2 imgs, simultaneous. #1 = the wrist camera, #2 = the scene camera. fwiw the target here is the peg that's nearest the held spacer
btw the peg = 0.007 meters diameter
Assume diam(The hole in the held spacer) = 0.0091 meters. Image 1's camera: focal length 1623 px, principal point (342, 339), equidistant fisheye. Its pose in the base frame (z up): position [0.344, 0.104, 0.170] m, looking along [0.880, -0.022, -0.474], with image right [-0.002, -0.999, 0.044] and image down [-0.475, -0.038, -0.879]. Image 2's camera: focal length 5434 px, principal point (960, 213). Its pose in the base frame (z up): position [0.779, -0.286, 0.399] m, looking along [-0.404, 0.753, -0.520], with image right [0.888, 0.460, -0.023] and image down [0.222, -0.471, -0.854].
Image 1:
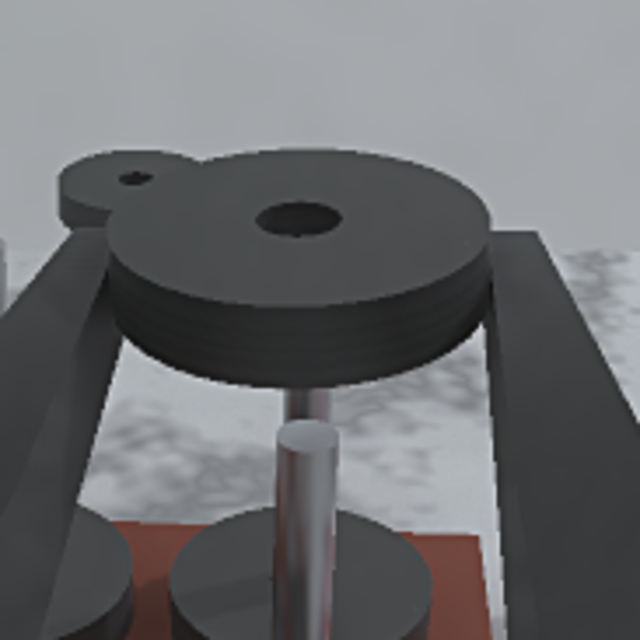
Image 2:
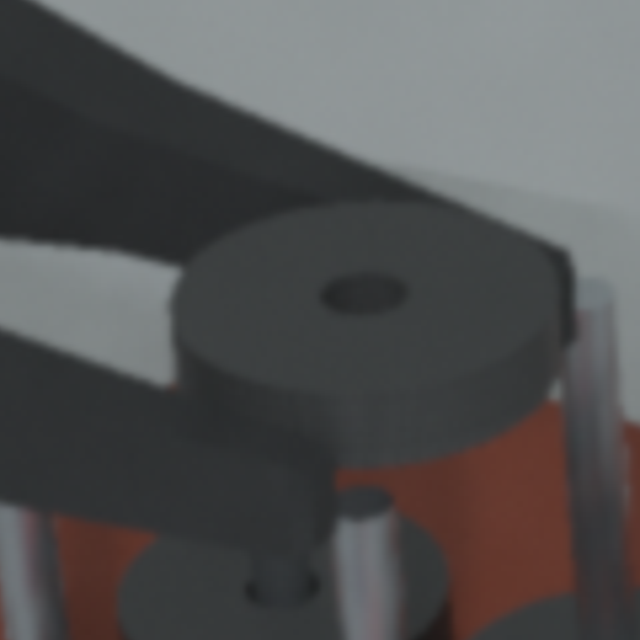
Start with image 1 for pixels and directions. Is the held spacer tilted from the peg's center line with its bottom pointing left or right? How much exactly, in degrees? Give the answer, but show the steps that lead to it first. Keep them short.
Bottom at (300, 297)
10 mm back along its center line: (298, 211)
If it were straight, that would be at (303, 211)
The difference has a component of 5.0 px left
At about 9.61 px/mm, that's 5.0 / 9.61 = 0.5 mm
Its upper end leans asin(0.5 / 10) = 3° that way, so its bottom points right
=> right, 3°
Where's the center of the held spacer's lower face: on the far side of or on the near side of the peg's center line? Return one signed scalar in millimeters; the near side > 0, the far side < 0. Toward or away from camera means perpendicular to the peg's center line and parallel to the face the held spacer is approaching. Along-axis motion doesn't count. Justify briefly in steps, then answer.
Image 1: bottom at (300, 297), peg at (308, 435)
Image 2: bottom at (368, 370), peg at (361, 503)
Let g be the gap along the axis, d the offset away from image 1's camera, and s the offset to the right in image 1
s ≈ -1.4 mm
In image 1 it looks 14.8 mm out along the axis: 0.85 g + 0.53 d = 14.8
In image 2 it looks 13.7 mm out along the axis: 0.83 g - 0.33 d - 0.45 s = 13.7
Solving: g = 16.4 mm, d = 1.6 mm
=> -1.6
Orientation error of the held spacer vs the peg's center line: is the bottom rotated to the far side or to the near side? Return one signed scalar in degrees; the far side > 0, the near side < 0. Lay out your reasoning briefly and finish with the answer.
Bottom at (300, 297)
10 mm back along its center line: (298, 211)
If it were straight, that would be at (303, 211)
The difference has a component of 0.1 px to the far side
At about 3.89 px/mm, that's 0.1 / 3.89 = 0.0 mm
Its upper end leans asin(0.0 / 10) = 0° that way
=> 0
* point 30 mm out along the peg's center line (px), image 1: (318, 185)
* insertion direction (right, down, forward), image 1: [-0.04, 0.88, 0.47]
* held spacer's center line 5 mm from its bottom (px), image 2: (366, 328)
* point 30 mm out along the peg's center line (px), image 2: (337, 262)
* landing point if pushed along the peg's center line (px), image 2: (381, 499)
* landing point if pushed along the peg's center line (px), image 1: (295, 427)
